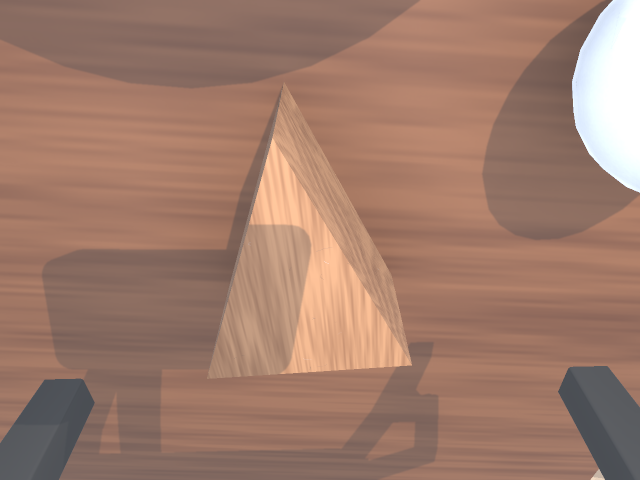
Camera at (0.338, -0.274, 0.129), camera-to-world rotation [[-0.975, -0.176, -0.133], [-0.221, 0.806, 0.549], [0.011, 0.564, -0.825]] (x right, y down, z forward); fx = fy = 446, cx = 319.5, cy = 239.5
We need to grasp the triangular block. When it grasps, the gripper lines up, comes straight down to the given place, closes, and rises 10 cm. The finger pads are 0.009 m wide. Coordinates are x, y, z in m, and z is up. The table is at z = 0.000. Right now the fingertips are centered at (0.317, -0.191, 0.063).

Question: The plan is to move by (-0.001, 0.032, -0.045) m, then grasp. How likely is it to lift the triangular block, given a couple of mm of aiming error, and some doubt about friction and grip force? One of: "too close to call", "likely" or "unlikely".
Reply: unlikely

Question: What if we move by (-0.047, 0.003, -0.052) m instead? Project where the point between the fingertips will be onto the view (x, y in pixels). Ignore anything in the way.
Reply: (452, 284)

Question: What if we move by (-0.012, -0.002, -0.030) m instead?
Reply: (364, 300)

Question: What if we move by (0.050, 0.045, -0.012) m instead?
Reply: (124, 426)

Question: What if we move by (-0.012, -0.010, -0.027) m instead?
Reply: (376, 285)
